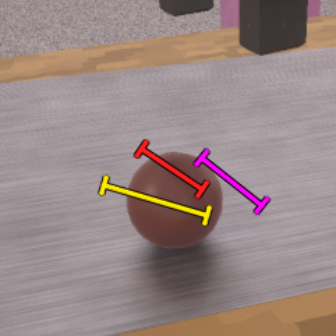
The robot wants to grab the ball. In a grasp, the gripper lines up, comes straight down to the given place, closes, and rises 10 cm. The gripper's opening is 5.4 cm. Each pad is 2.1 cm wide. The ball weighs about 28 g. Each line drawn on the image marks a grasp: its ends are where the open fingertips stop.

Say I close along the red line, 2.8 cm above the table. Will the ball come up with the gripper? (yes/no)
no
